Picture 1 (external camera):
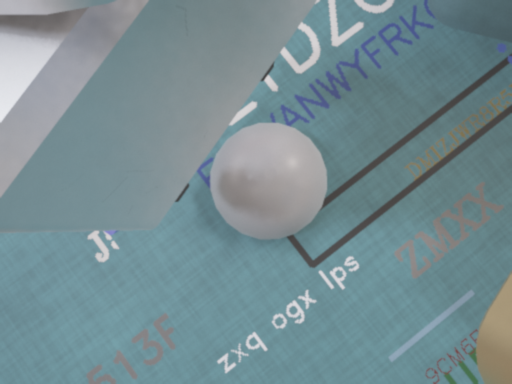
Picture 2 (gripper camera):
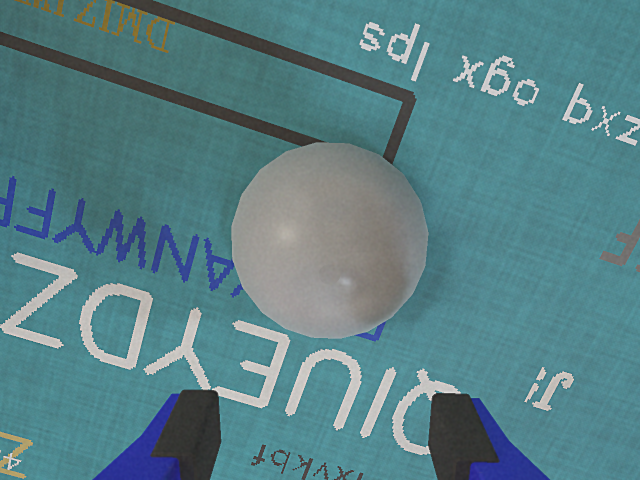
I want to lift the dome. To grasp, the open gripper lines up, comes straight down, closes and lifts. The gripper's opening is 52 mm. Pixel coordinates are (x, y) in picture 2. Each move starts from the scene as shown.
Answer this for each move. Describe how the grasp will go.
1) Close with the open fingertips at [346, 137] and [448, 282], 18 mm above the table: It slips out as the fingers close.
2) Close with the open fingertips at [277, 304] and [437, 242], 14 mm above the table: A finger hits the dome on the way in.
